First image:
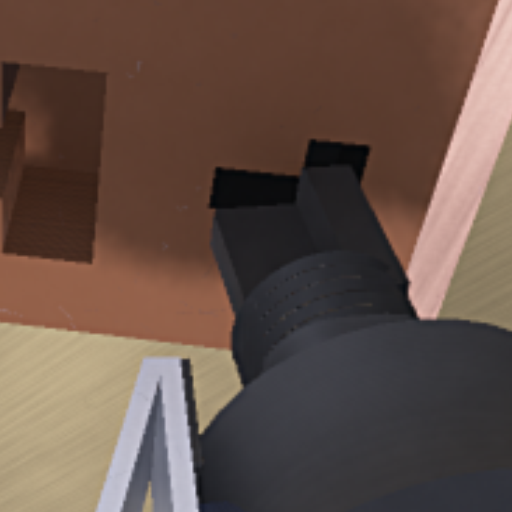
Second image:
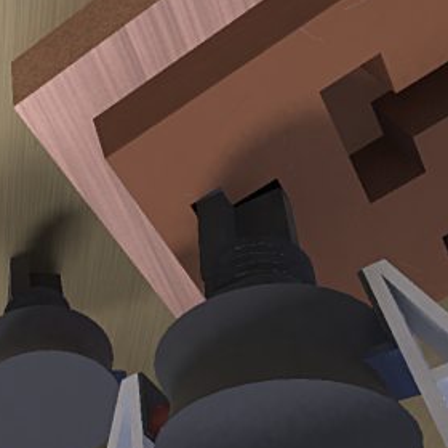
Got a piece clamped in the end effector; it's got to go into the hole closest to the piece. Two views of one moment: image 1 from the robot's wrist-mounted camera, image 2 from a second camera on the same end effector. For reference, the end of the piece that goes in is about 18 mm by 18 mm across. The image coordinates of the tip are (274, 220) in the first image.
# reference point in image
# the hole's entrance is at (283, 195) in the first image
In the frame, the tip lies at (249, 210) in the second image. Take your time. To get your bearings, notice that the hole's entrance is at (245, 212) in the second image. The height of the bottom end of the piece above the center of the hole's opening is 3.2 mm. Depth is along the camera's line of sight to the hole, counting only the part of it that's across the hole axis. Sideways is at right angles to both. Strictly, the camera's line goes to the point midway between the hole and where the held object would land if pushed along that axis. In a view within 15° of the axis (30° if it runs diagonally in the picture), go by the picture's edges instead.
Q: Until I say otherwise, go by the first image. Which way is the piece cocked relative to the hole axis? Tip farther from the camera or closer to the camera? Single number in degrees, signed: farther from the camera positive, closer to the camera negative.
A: 0.9
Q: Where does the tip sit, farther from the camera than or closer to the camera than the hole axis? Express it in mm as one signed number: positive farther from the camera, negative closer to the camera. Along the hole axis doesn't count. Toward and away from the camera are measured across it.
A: 2
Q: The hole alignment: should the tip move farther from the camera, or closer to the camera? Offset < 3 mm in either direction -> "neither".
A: neither
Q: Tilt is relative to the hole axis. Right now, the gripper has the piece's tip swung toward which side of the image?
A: Left
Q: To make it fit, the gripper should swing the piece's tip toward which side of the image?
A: Right
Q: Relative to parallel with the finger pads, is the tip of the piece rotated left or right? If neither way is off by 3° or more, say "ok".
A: Left
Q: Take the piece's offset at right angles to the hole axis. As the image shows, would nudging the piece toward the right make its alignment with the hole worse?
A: No
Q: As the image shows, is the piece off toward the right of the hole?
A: No
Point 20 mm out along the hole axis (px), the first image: (282, 292)
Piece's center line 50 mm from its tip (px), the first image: (387, 496)
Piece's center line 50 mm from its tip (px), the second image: (272, 383)
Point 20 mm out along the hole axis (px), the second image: (272, 257)
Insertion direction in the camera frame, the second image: [-0.09, -0.61, 0.79]
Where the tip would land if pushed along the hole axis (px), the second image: (245, 204)
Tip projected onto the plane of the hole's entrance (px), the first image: (274, 206)
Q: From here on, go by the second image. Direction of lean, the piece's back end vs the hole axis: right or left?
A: Left
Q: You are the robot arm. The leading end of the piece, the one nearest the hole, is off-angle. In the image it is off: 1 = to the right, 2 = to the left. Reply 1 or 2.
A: 1
